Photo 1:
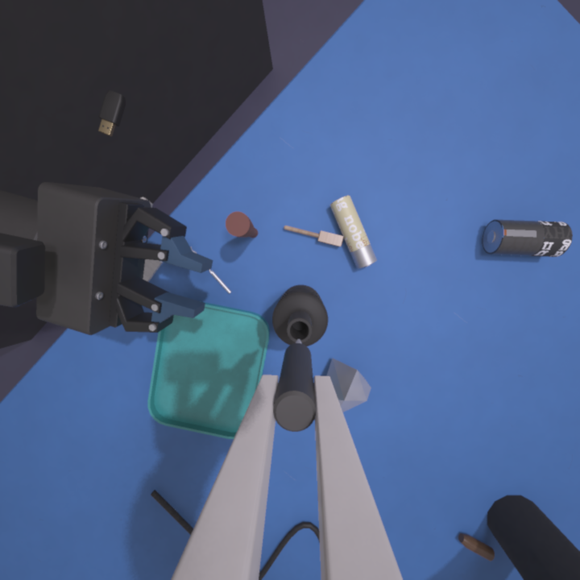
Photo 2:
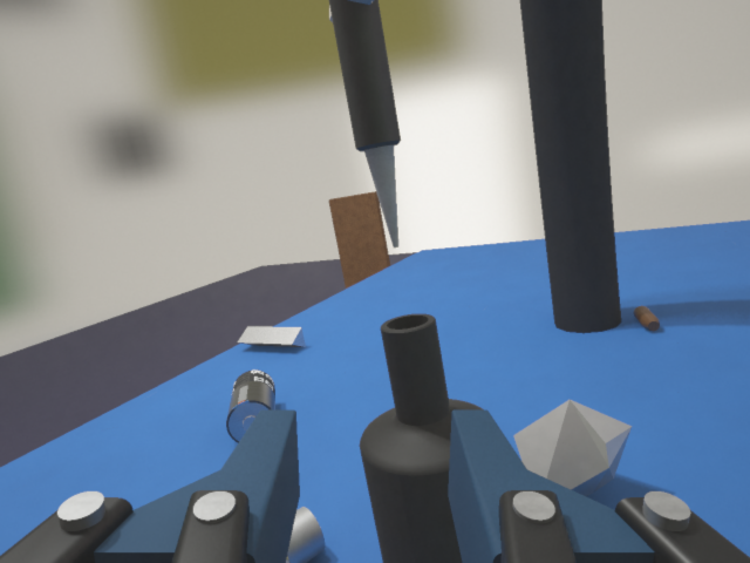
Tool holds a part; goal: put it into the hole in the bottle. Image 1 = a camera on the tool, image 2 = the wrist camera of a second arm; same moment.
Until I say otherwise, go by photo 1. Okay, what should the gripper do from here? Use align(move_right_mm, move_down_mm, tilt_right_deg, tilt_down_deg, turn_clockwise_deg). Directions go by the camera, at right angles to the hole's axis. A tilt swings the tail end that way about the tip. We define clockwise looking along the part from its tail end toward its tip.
align(0.2, -0.4, 0, 0, 0)
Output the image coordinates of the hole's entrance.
(299, 330)
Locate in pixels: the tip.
(298, 340)
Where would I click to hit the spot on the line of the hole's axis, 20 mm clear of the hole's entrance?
(299, 338)
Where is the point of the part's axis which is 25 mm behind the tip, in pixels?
(297, 352)
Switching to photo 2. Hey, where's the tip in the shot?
(396, 247)
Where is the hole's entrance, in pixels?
(407, 322)
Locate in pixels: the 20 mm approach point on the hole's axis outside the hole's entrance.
(396, 260)
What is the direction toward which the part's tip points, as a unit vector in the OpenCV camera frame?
[0.18, 0.97, 0.19]
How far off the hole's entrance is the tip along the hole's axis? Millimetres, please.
24 mm
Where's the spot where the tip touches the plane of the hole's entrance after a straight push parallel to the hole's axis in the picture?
(409, 321)
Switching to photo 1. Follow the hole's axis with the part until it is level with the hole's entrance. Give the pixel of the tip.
(299, 331)
